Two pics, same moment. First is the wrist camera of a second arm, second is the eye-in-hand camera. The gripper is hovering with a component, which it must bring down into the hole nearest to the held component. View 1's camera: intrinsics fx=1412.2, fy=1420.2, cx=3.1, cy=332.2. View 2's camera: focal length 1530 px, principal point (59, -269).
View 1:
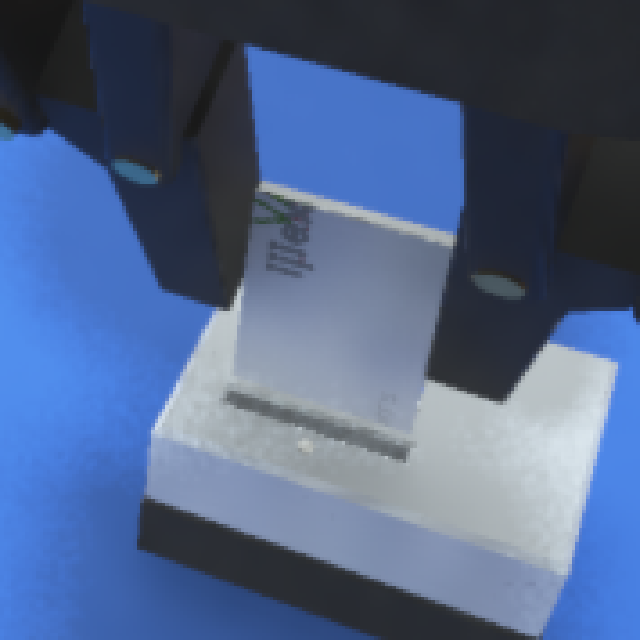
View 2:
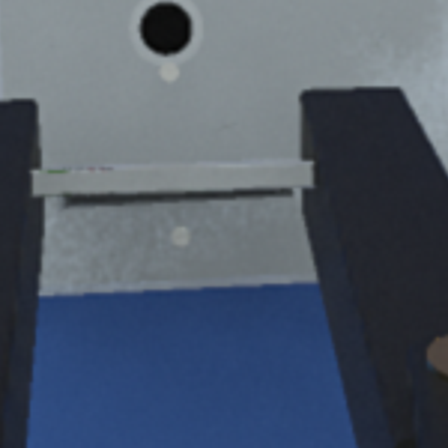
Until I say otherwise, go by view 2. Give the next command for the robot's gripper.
Shift the component 1.8 mm toward the bottom of the picture. Then push it straight in.
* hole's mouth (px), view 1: (316, 422)
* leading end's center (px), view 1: (321, 399)
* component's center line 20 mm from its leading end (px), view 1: (343, 288)
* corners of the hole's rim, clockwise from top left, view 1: (230, 386), (411, 445), (406, 459), (224, 399)
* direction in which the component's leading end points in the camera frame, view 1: [0.03, 0.70, 0.72]
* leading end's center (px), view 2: (174, 173)
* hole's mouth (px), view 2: (177, 190)
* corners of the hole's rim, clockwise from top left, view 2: (62, 183), (292, 171), (294, 196), (63, 208)
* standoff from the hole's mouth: 2.5 mm
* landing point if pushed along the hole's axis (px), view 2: (174, 172)
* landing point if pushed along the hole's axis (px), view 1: (318, 412)
